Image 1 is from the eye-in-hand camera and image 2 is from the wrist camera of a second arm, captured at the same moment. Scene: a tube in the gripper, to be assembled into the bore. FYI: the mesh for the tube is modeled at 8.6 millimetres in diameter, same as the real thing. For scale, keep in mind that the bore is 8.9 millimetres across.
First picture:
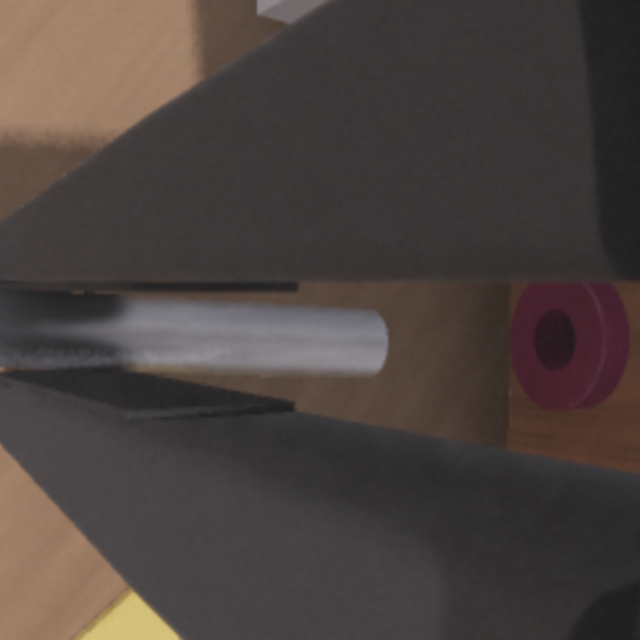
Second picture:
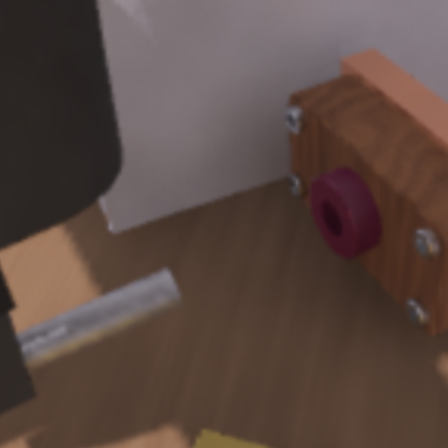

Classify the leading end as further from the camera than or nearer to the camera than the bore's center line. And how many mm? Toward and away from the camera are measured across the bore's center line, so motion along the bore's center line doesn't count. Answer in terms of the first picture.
0.0 mm
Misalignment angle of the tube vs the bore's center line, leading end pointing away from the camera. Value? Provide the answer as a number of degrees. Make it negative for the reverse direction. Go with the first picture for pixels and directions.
-0.8
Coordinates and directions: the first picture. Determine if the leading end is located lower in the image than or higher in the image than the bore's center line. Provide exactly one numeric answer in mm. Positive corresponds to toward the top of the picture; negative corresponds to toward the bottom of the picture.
0.0
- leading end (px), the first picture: [367, 343]
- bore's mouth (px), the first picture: [554, 340]
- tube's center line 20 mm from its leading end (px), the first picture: [241, 338]
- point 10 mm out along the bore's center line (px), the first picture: [513, 341]
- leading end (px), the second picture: [173, 287]
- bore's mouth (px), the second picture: [331, 218]
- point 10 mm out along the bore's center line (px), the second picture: [293, 235]
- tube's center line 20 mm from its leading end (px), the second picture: [86, 325]
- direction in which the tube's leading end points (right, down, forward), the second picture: [0.87, -0.39, 0.31]
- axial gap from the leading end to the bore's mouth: 39.6 mm
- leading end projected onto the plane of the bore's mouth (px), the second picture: [331, 218]
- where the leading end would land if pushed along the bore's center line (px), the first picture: [554, 340]
